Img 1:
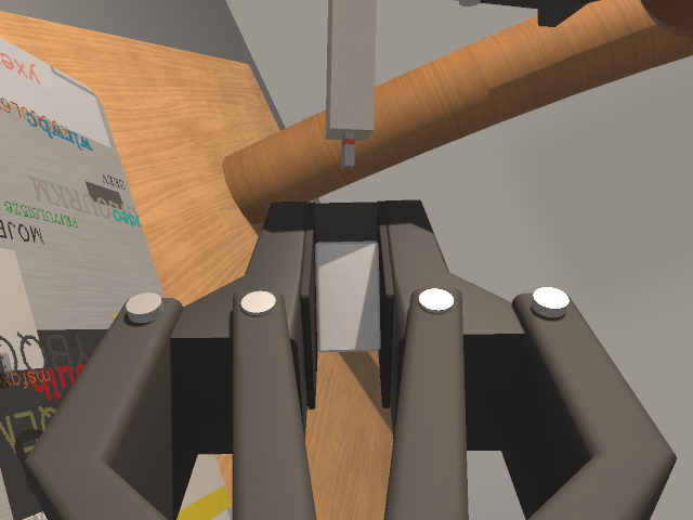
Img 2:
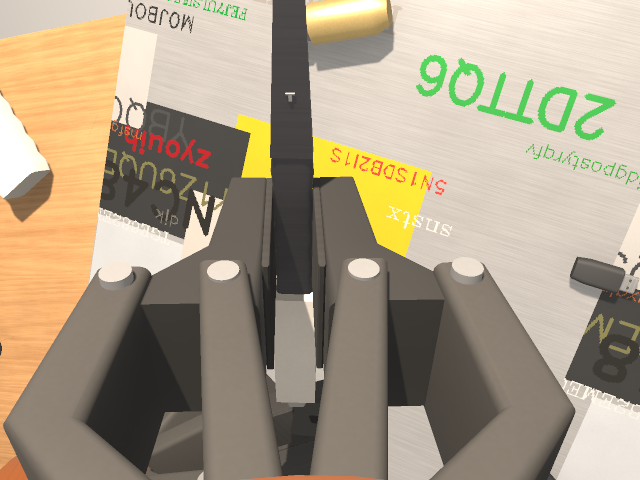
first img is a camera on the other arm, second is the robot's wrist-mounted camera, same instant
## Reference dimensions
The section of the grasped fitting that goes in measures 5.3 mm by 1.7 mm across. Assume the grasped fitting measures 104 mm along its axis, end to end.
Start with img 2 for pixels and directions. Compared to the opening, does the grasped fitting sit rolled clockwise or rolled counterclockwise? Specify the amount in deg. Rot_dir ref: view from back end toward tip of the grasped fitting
counterclockwise, 6°
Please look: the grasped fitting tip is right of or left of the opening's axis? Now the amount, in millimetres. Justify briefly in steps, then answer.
Tip at [296, 404], opening at [319, 419]
Gap along the axis ≈ 5.9 mm
Pushed straight in, it lands at [296, 418]
Its miss has a component of 23.1 px left
Scale that way ≈ 3.82 px/mm
Offset = 23.1 / 3.82 = 6.0 mm
Answer: left, 6.0 mm
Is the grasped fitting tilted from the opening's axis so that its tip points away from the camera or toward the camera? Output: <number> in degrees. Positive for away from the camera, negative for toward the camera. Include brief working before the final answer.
If it were straight, the grasped fitting would be seen about 39° from end-on
It's seen about 36° from end-on
Its back end leans 39 - 36 = 3° toward the camera, so its tip points away from the camera
Answer: +3
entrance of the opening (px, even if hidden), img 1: [345, 206]
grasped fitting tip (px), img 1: [348, 167]
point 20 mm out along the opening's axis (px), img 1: [342, 93]
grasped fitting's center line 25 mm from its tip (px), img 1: [351, 18]
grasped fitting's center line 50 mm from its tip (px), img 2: [293, 253]
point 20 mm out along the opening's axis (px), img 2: [321, 367]
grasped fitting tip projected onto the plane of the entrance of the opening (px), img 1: [348, 202]
